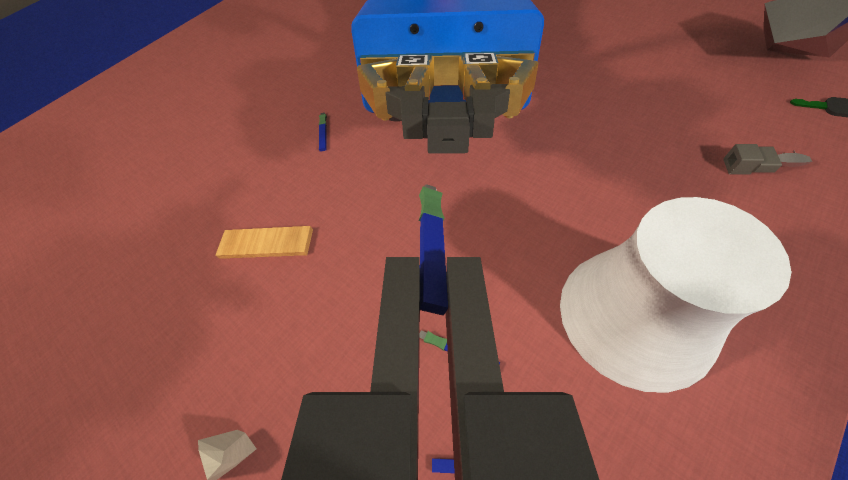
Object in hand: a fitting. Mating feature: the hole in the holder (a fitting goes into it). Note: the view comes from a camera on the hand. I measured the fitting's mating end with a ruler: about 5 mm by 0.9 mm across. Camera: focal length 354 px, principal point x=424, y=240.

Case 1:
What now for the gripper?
Swing the fitting's back end 2° to the left and 4° further from the camera, pivoting on its tip. Roll it 22° anticlockwise, as seen from its back end. Move the fitting 6.7 mm to the right and 2.5 mm nearer to the camera. Then guide it straight in.
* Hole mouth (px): x=448, y=140
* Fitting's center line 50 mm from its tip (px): x=433, y=293
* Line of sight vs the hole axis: 29°
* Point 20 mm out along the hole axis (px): x=449, y=166
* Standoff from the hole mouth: 28.8 mm
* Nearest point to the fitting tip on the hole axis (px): x=449, y=180
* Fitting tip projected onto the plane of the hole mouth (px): x=432, y=145
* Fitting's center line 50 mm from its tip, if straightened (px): x=426, y=301
